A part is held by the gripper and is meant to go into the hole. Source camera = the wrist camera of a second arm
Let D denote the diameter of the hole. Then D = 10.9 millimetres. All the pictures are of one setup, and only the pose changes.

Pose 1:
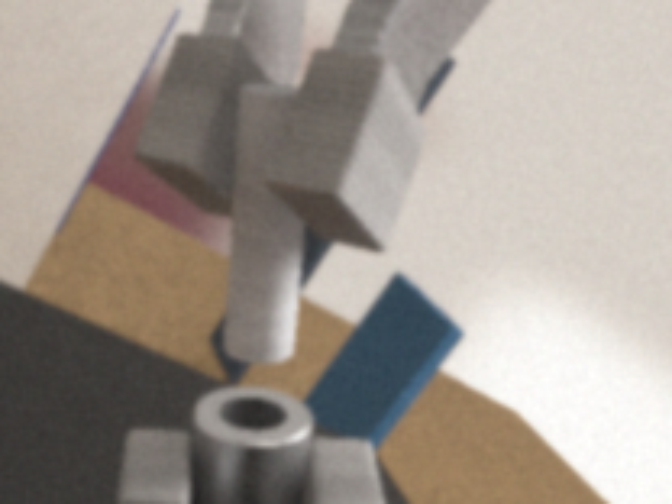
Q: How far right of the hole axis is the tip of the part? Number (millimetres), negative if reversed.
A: 0

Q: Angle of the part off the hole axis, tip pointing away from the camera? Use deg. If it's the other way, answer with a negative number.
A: 0
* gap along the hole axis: 11 mm

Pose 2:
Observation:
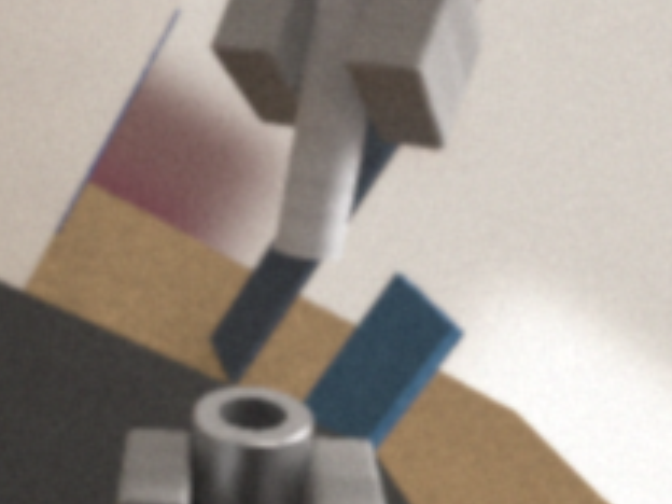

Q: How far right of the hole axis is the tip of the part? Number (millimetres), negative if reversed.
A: 6

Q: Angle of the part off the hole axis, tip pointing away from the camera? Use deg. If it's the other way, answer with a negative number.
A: -9
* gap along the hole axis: 24 mm

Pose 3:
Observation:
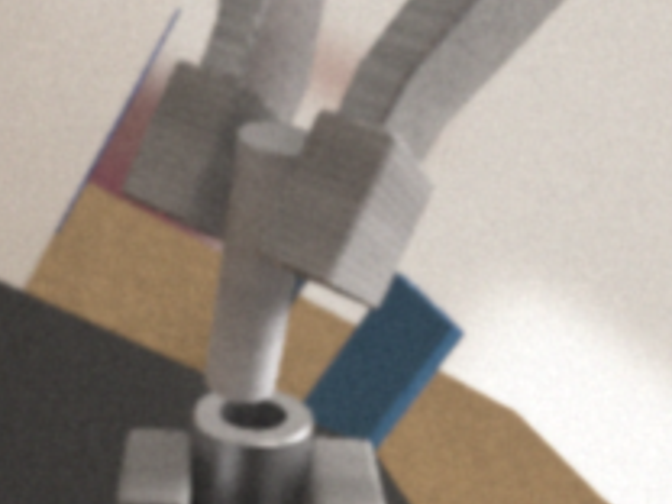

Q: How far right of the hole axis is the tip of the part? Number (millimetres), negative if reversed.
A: -2

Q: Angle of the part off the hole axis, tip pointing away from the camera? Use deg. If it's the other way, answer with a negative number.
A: 10
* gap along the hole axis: 8 mm

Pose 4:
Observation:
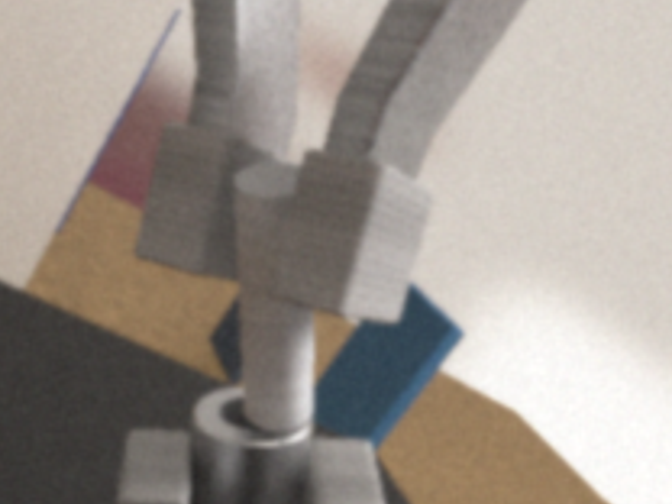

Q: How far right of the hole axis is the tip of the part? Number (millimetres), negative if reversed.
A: 4

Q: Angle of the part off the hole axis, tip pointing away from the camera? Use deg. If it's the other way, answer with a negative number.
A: 11
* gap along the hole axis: 3 mm

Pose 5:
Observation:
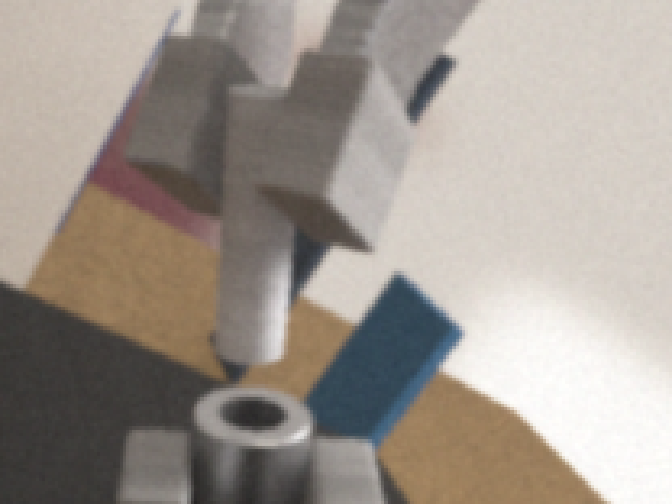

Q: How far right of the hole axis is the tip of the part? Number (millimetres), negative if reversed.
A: -1

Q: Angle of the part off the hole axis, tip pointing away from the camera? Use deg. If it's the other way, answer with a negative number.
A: 0
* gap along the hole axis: 11 mm

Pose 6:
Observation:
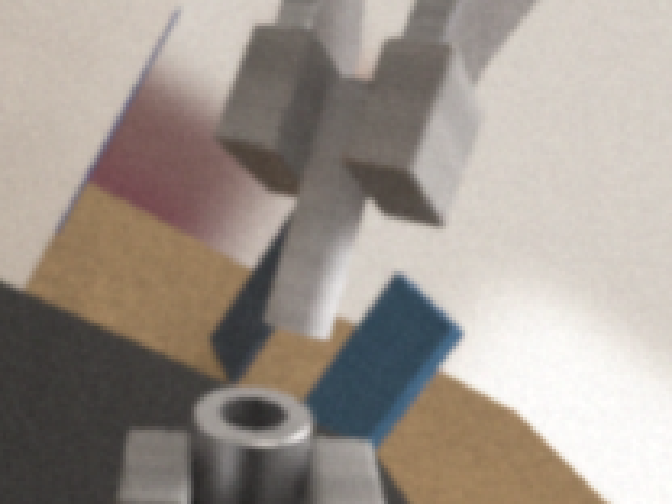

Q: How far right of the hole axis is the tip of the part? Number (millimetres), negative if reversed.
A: 5

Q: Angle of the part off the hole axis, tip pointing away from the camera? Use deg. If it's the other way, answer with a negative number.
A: -18
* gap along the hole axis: 12 mm

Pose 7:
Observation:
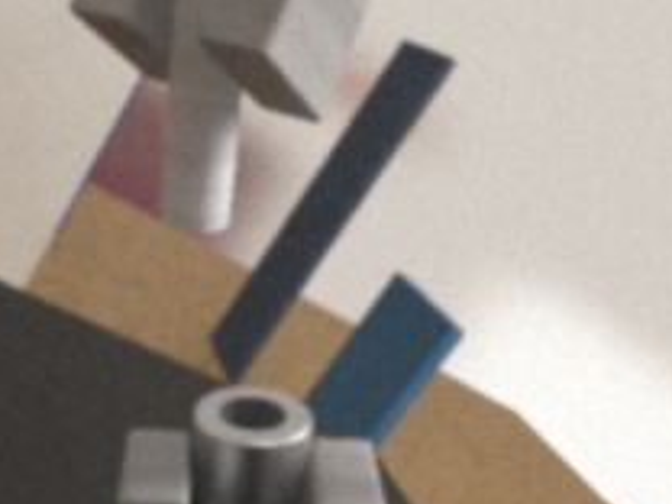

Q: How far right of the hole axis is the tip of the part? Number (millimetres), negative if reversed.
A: -11

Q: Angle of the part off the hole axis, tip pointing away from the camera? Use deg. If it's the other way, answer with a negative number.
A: 6
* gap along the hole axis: 28 mm

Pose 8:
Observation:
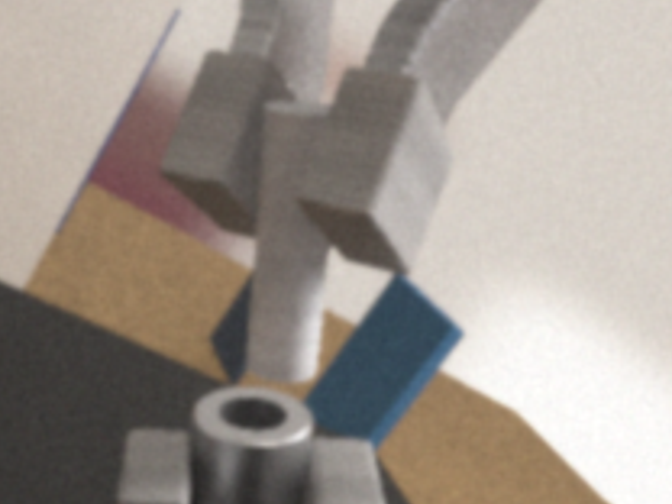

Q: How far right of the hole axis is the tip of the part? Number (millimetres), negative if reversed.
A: 4

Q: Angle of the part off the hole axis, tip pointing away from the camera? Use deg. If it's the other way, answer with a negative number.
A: 0
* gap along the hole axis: 9 mm
